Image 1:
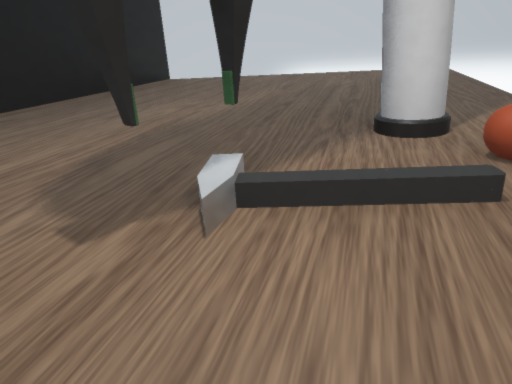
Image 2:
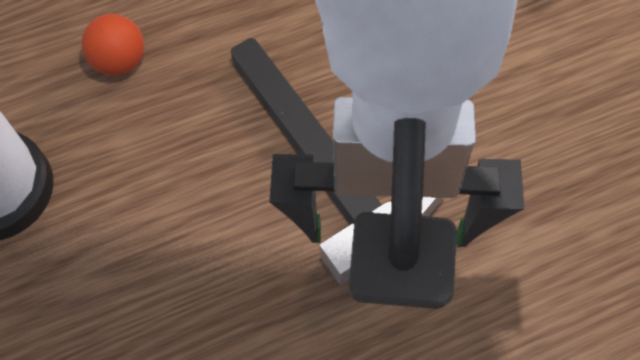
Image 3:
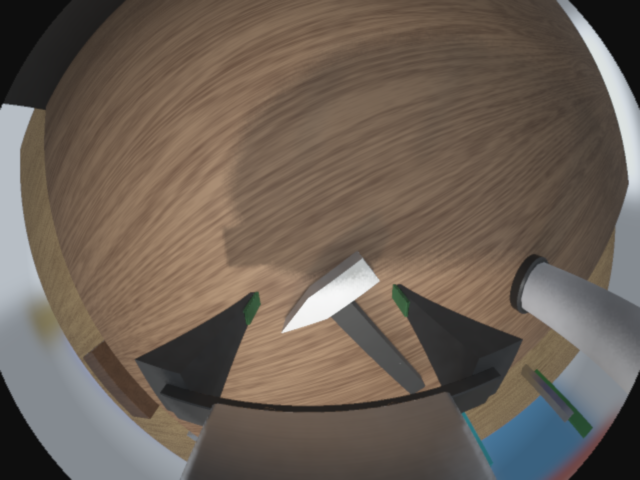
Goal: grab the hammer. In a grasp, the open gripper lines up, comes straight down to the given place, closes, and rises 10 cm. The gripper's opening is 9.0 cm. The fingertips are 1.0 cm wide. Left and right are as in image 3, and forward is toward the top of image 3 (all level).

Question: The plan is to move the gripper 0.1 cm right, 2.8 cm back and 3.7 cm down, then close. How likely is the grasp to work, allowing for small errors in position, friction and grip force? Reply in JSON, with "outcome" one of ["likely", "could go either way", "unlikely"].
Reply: {"outcome": "unlikely"}

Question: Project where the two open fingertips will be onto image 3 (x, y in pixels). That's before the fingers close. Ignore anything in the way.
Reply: (275, 307) and (377, 301)

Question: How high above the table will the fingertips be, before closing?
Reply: 3.1 cm

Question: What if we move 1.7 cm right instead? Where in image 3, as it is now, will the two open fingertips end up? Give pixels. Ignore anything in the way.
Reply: (283, 298) and (413, 289)

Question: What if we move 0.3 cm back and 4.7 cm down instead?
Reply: (273, 277) and (375, 271)

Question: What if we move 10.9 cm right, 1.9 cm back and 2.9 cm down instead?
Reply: (398, 301) and (478, 287)

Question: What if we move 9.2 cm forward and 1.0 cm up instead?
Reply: (247, 154) and (404, 147)

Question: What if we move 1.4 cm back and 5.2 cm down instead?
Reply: (275, 286) and (373, 281)
